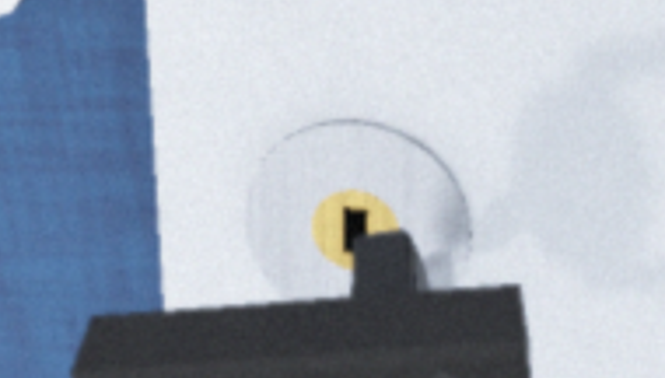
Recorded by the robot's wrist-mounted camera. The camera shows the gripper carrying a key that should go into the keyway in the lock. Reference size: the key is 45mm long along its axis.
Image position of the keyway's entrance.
[355, 231]
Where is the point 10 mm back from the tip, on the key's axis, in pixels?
[430, 280]
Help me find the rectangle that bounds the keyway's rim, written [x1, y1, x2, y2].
[342, 206, 368, 255]
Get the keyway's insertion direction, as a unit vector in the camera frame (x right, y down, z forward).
[0.18, -0.46, 0.87]
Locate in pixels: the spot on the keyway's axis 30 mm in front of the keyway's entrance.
[302, 345]
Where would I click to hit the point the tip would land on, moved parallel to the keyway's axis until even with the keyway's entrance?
[445, 246]
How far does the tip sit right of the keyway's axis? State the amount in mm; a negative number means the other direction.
11.9
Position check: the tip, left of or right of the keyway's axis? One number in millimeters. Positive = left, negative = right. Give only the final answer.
-11.9
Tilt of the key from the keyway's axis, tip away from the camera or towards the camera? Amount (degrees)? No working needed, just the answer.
9.9° away
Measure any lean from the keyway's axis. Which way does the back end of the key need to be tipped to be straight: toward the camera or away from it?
The back end needs to be tipped away from the camera.
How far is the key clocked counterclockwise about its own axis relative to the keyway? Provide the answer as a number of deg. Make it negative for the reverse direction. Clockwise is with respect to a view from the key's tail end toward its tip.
15.0
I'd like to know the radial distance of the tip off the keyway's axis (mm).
12.3
